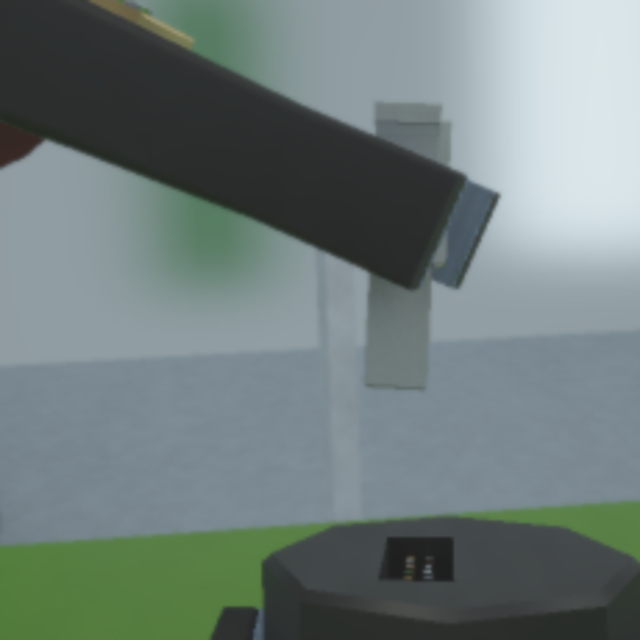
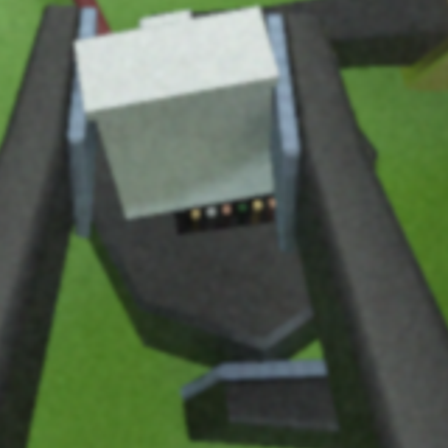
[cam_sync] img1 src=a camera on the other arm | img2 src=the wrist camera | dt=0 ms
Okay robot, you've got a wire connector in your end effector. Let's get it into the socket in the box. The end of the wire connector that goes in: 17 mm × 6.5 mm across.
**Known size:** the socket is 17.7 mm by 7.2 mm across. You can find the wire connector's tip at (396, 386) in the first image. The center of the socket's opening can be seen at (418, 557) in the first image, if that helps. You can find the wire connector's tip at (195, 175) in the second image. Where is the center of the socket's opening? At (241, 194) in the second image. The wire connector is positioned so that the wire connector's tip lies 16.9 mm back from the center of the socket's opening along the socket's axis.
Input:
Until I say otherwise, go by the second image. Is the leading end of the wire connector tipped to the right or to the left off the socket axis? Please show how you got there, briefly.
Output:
Leading end at (195, 175)
20 mm back along its center line: (181, 100)
If it were straight, that would be at (196, 111)
The difference has a component of 16.4 px to the left
At about 10.03 px/mm, that's 16.4 / 10.03 = 1.6 mm
Its tail end leans asin(1.6 / 20) = 5° that way, so its leading end points to the right
Answer: right
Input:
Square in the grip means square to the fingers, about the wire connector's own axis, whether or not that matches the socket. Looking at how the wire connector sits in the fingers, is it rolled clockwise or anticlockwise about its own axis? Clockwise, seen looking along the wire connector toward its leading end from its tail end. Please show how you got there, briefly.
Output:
Across its leading end, its midline runs from (122, 189) to (268, 162)
Square in the fingers, that would run from (121, 173) to (271, 178)
So it's rolled about 12° anticlockwise
Answer: anticlockwise
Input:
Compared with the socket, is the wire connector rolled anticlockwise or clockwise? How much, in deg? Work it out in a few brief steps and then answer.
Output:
Across its leading end, its midline runs from (122, 189) to (268, 162)
Matched to the socket, that would run from (121, 187) to (268, 164)
So it's rolled about 1° anticlockwise
Answer: 1° anticlockwise
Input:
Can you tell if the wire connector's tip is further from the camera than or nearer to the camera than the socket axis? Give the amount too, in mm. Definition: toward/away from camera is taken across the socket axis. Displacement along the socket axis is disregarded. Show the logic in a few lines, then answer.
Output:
The second image: leading end at (195, 175), socket at (241, 194)
The first image: leading end at (396, 386), socket at (418, 557)
Let g be the gap along the axis, d the offset away from the second image's camera, and s the offset to the right in the second image
s ≈ -5.6 mm
In the second image it looks 0.8 mm out along the axis: 0.29 g + 0.96 d + 0.06 s = 0.8
In the first image it looks 18.0 mm out along the axis: 0.97 g - 0.08 d - 0.23 s = 18.0
Solving: g = 16.9 mm, d = -3.9 mm
Answer: 3.9 mm nearer
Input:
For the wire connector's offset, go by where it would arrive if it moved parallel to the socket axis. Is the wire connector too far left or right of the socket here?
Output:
left
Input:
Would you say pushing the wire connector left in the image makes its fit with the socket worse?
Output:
Yes
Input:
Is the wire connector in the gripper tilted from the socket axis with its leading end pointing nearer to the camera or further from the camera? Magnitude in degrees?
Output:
2° nearer
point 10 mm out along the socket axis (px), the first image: (416, 459)
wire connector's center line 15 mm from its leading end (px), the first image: (403, 250)
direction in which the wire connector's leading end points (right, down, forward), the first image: [-0.05, 0.99, -0.10]
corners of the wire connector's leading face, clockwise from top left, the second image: (117, 160), (260, 133), (276, 192), (127, 219)
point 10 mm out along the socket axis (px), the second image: (244, 168)
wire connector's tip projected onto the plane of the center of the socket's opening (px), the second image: (193, 220)
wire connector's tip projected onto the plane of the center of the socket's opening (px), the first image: (399, 541)
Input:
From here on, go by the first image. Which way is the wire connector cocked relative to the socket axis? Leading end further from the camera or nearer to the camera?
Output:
nearer
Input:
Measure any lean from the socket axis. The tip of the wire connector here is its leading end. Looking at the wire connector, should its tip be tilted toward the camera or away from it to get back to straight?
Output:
away
